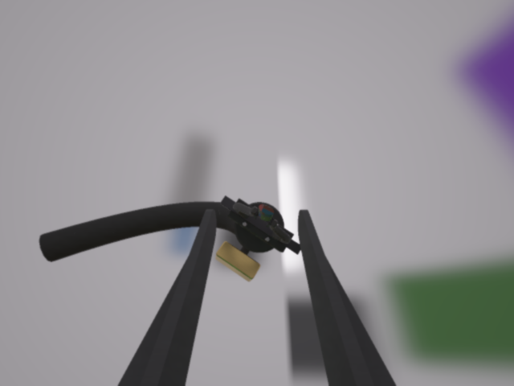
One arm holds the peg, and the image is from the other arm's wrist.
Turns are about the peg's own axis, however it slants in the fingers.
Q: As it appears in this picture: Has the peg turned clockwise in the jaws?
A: no
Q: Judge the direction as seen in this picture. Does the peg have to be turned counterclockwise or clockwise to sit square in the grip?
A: clockwise
